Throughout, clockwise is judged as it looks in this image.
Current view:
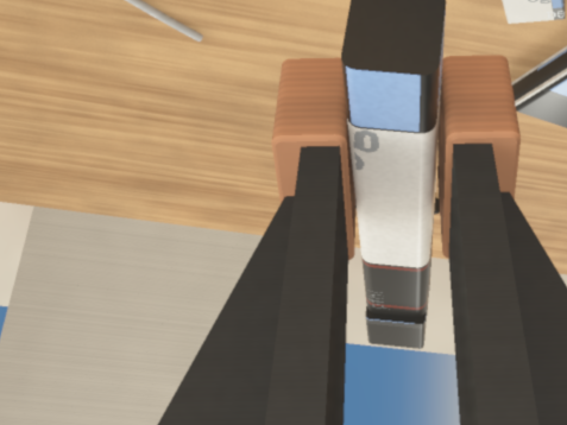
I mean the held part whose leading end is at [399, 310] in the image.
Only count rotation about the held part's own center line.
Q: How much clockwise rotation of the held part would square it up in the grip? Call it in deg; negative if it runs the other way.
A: -7
